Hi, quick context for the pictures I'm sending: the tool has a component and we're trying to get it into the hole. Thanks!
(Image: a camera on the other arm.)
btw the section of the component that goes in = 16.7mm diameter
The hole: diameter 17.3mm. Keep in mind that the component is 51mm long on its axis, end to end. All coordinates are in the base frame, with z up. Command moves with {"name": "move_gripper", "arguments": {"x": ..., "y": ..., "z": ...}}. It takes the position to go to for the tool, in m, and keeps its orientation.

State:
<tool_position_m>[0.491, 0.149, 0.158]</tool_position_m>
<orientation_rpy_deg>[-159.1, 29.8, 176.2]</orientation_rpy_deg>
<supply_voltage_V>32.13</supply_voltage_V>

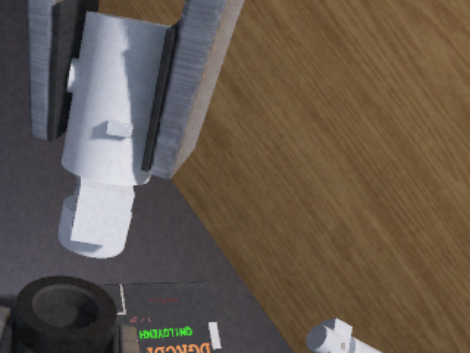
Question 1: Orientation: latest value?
[-159.1, 29.8, 176.2]
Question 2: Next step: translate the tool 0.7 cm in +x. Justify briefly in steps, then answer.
Now at [0.491, 0.149, 0.158]
Move by [0.007, 0.000, 0.000]
x: 0.491 + 0.007 = 0.498
y: 0.149 + 0.000 = 0.149
z: 0.158 + 0.000 = 0.158
So: {"name": "move_gripper", "arguments": {"x": 0.498, "y": 0.149, "z": 0.158}}
